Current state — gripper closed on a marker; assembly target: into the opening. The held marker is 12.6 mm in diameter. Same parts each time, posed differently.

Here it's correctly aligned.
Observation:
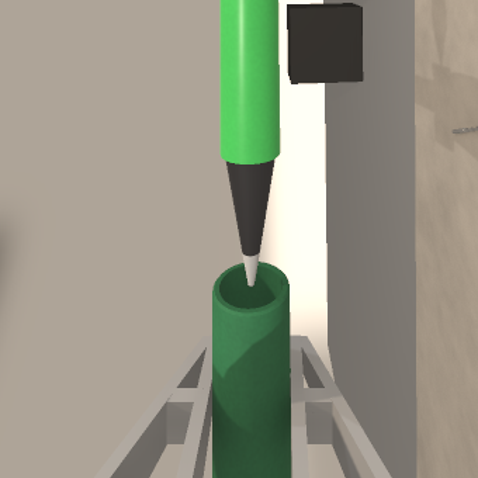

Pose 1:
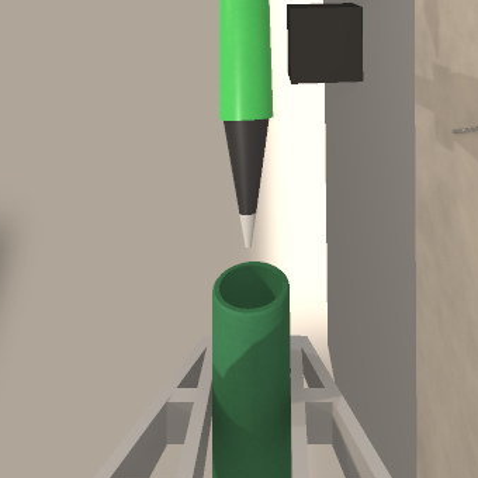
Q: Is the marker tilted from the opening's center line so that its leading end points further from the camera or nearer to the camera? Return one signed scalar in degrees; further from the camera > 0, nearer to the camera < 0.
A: -11

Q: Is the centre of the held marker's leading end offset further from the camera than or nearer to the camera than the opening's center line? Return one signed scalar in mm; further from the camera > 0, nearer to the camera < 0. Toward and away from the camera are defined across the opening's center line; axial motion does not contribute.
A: +3.9

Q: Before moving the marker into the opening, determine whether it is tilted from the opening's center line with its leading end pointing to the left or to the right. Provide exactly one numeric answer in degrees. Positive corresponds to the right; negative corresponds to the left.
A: +1

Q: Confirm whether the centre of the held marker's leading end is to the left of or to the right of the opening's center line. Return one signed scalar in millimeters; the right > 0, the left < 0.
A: -0.6

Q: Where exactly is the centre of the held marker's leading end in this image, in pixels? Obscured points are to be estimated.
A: (248, 246)

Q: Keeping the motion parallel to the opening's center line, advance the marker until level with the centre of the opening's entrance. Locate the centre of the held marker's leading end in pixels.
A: (248, 272)

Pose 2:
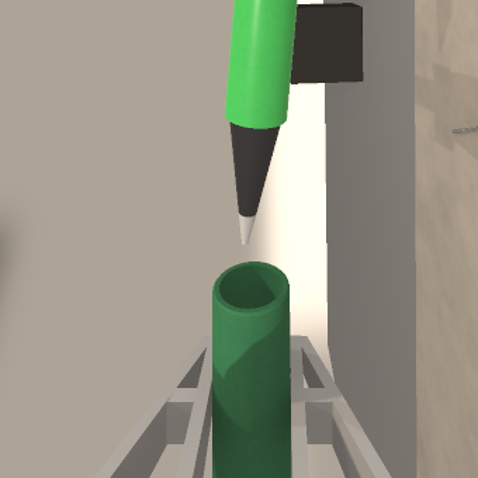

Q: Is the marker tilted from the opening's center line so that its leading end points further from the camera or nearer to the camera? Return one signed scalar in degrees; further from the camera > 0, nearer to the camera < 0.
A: +6

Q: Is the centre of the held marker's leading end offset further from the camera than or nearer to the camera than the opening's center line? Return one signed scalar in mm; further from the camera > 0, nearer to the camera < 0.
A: -1.5

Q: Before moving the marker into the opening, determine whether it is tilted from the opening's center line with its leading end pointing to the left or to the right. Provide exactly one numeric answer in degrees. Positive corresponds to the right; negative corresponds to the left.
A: -5

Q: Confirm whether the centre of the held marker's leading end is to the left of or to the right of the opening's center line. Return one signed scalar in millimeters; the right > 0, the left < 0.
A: -1.2

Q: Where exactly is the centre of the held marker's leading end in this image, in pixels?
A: (245, 242)

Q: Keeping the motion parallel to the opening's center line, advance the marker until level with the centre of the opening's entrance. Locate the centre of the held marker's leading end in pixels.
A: (245, 290)

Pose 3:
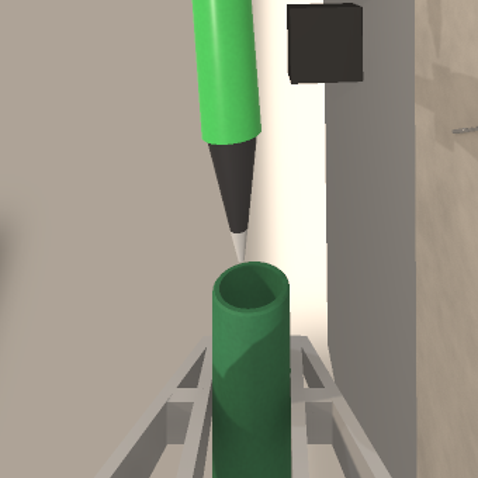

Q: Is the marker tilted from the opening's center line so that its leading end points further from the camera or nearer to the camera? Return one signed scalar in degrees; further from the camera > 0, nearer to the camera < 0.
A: +2

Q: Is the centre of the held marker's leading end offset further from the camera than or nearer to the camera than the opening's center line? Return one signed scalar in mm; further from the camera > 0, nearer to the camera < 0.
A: +1.1

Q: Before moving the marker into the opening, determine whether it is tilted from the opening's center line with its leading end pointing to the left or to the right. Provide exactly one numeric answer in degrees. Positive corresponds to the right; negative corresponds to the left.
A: +4

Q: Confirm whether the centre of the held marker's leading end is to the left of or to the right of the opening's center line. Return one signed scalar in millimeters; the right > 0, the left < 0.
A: -2.0

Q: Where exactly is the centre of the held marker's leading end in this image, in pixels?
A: (241, 260)

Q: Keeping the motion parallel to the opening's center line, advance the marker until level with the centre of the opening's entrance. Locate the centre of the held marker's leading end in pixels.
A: (241, 281)

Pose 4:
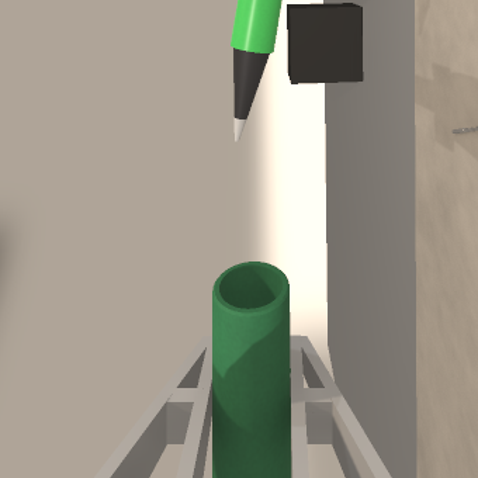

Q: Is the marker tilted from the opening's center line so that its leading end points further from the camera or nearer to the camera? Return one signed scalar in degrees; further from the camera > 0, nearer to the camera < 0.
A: +3

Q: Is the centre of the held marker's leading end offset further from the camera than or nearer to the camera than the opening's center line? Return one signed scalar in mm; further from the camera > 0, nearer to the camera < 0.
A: +30.0

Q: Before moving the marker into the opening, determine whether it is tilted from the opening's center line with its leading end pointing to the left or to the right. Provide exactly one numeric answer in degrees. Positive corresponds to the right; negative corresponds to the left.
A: -10

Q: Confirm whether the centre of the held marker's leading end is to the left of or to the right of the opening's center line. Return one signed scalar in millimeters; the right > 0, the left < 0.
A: -3.3

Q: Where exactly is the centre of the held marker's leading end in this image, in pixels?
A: (236, 140)

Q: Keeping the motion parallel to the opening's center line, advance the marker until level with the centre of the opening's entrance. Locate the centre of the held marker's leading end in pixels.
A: (237, 211)
